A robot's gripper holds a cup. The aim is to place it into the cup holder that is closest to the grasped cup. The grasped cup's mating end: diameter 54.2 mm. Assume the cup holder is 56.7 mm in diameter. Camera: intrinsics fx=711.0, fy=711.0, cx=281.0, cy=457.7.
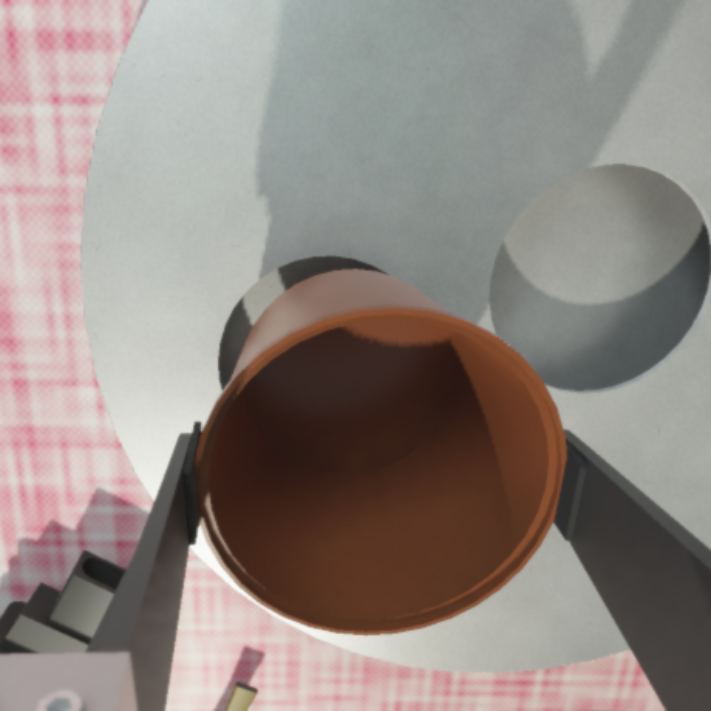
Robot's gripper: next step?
Swing the cup's tail end 6° toward the top of the picture, pivoting on its leading end. Move the cup 5 mm to the left. Then guide it straight in.
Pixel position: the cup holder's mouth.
[325, 367]
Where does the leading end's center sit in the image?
[348, 379]
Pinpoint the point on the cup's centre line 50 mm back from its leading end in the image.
[375, 476]
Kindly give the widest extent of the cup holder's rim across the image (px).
216 px
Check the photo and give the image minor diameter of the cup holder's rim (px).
208 px
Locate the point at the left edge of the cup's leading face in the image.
[239, 380]
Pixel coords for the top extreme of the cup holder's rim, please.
[328, 256]
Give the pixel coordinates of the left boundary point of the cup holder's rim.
[218, 367]
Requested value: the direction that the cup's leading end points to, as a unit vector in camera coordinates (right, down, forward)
[-0.02, -0.45, 0.89]
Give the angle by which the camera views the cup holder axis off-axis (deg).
14°
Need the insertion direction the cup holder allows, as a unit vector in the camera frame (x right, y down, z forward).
[0.00, -0.36, 0.93]
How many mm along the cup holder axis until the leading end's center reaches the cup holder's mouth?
Hard to tell from nearly end-on: roughly 0 to 18 mm. A side view would help.
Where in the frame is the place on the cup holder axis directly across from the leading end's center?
[328, 379]
